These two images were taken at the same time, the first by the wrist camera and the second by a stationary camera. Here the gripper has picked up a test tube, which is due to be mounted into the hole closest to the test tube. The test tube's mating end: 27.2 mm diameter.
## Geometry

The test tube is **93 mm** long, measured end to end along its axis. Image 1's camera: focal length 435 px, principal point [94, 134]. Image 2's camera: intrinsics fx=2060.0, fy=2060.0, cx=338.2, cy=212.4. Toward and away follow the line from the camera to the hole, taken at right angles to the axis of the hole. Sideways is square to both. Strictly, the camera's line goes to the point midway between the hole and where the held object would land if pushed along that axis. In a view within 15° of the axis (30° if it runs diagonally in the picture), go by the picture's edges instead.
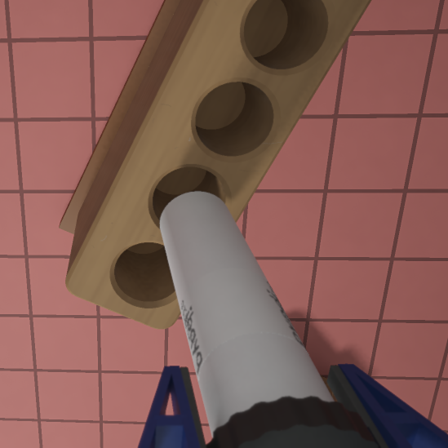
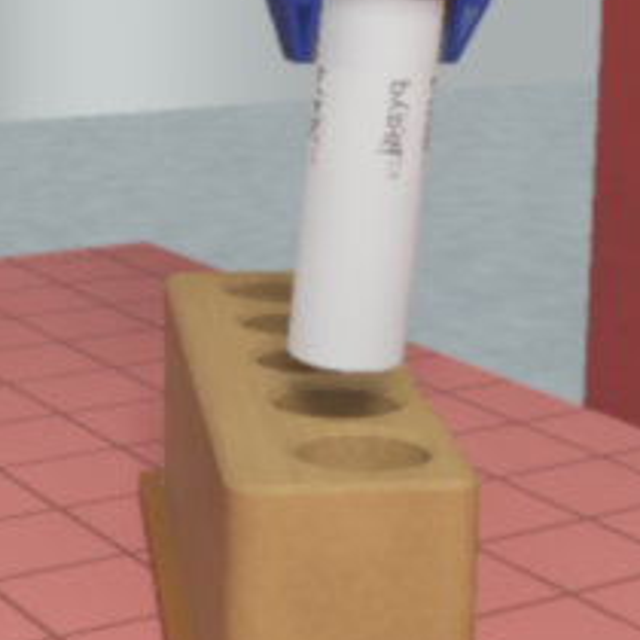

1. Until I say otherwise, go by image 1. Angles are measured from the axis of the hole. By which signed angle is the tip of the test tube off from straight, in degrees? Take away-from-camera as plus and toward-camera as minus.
-5.1°
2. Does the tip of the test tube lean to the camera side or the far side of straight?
It leans to the camera side, by 5.1°.
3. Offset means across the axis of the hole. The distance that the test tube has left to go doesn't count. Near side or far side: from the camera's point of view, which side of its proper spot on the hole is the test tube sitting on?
Far side
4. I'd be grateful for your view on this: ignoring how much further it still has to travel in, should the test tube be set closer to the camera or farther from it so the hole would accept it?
closer
